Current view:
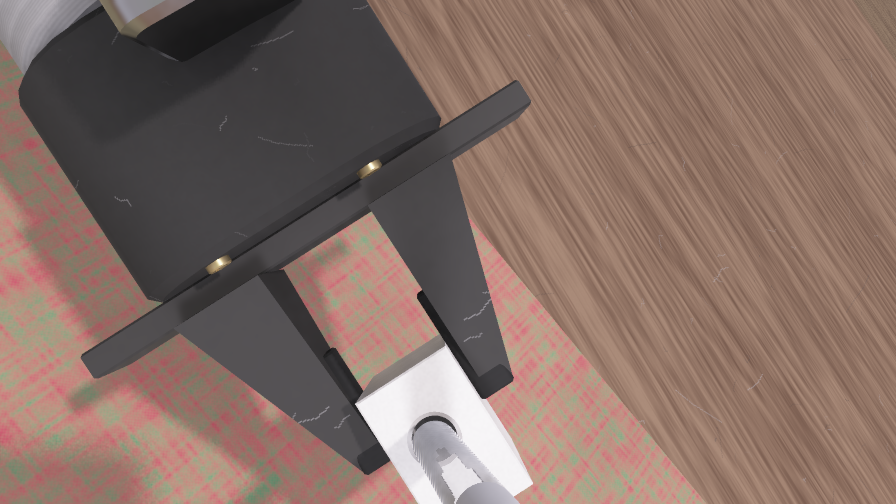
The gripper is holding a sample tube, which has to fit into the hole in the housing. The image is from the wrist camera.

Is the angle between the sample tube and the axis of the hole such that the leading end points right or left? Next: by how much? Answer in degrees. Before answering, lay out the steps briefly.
Leading end at (433, 442)
30 mm back along its center line: (460, 479)
If it were straight, that would be at (433, 480)
The difference has a component of 27.2 px right
At about 6.3 px/mm, that's 27.2 / 6.3 = 4.3 mm
Its rear end leans asin(4.3 / 30) = 8° that way, so its leading end points left
=> left, 8 deg
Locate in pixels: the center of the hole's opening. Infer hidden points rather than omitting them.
(434, 439)
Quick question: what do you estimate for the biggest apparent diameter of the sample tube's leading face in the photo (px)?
41 px
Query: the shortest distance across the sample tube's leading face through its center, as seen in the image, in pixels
39 px
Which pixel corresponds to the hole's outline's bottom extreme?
(434, 463)
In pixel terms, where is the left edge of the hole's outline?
(411, 439)
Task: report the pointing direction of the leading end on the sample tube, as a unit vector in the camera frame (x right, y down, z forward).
[-0.16, 0.04, 0.99]
